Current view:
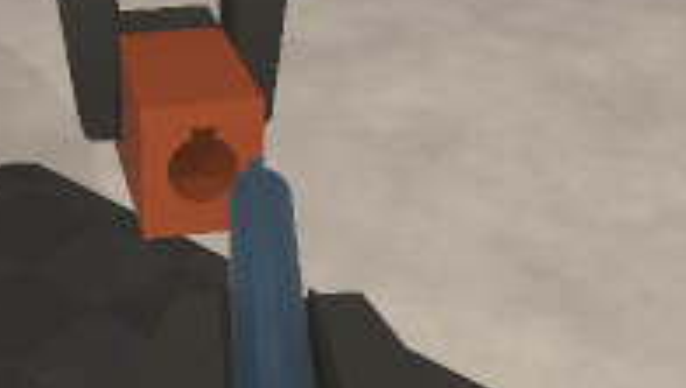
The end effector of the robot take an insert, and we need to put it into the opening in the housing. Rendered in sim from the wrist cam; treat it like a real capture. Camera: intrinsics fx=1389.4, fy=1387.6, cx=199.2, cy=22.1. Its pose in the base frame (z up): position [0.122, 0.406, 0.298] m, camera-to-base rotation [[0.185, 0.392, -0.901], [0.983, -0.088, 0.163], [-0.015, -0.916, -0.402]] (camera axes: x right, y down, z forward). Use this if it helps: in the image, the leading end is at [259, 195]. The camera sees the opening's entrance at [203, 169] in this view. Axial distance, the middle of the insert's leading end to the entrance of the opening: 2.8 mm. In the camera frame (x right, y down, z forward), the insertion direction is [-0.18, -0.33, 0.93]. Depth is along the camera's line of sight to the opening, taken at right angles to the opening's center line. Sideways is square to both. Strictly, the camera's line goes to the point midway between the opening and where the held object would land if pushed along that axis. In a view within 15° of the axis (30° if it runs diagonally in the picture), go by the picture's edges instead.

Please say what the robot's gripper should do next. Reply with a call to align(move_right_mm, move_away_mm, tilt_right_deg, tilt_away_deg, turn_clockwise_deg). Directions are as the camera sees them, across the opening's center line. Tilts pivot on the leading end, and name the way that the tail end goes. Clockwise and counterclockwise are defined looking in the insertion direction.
align(-4.9, -5.0, 10, 5, 7)
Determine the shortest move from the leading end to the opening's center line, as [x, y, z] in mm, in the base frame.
[-0.2, -6.4, 2.9]
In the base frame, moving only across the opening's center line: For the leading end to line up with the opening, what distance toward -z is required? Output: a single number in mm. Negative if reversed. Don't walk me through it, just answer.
-2.9
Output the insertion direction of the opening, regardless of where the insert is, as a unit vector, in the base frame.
[-1.00, 0.00, -0.07]
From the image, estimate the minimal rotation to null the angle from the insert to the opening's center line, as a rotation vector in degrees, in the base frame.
[-1, 1, 11]
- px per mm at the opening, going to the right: 8.2
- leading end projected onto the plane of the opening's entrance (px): [254, 185]
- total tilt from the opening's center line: 11°
